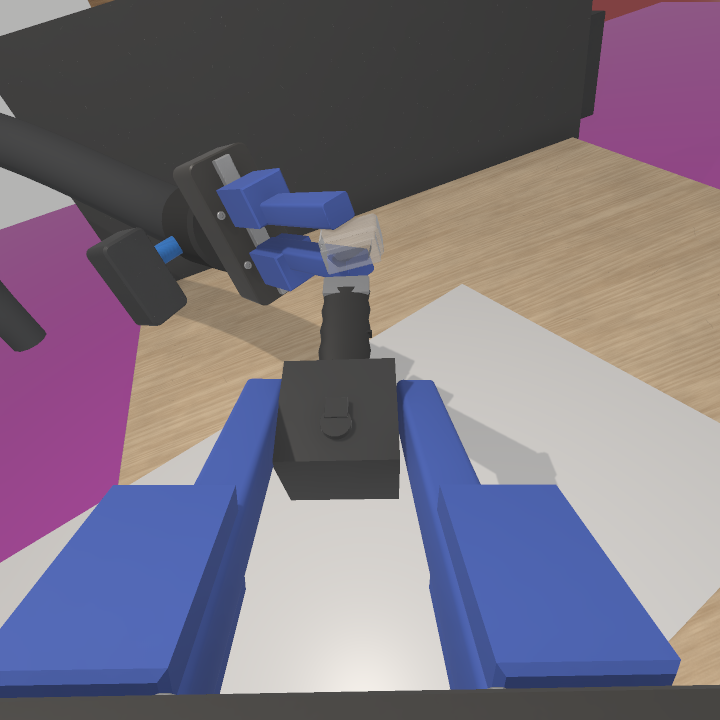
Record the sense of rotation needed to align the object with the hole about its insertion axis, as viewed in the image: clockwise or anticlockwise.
anticlockwise

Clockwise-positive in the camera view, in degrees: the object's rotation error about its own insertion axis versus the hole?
12°

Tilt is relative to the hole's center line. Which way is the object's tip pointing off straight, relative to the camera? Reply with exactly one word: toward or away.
toward

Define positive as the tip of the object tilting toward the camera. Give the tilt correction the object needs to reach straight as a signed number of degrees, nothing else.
-13

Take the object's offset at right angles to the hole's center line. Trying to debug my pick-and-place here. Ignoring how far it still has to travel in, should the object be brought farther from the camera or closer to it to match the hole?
Closer

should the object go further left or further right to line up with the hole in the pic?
further right

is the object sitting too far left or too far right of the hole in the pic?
too far left
